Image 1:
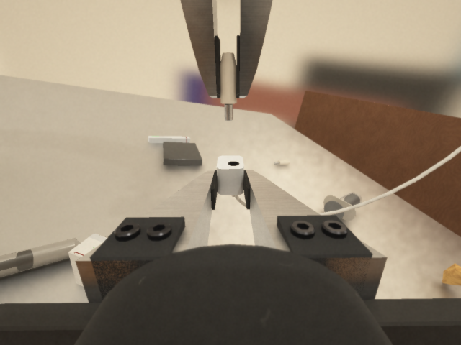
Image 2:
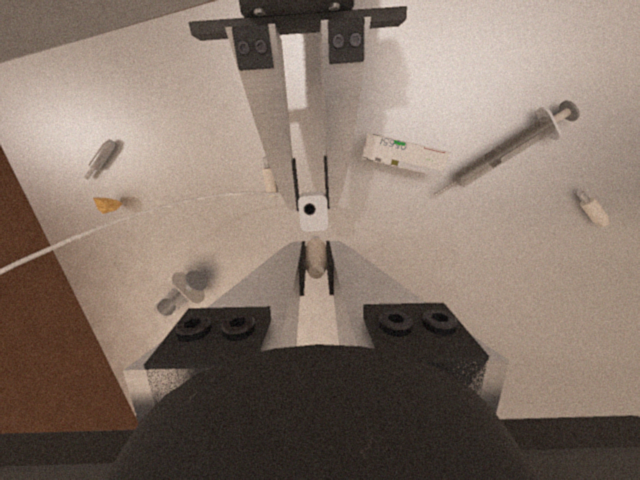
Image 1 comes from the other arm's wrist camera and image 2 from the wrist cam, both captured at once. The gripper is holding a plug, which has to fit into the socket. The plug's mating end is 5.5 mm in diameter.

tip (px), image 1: (228, 120)
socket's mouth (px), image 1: (233, 163)
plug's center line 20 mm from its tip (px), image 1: (228, 87)
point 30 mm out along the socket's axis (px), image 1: (233, 117)
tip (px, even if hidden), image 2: (315, 240)
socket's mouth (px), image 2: (309, 209)
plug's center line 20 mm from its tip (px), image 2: (316, 254)
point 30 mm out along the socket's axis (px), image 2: (308, 221)
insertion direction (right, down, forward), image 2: [-0.02, -0.31, 0.95]
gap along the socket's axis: 25.4 mm
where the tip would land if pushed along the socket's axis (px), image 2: (315, 227)
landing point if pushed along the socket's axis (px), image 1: (229, 156)
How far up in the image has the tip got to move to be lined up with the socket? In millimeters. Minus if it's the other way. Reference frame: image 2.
11.8
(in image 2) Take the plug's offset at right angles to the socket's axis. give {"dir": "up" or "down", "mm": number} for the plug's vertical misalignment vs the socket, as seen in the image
{"dir": "down", "mm": 11.8}
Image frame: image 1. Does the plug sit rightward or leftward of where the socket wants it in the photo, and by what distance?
Leftward, 2.9 mm
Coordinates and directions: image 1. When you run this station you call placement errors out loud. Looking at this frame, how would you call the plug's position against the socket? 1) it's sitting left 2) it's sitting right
1
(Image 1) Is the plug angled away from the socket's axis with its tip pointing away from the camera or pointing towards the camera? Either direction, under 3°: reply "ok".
ok
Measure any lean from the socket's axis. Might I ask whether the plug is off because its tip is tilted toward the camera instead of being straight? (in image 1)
Yes
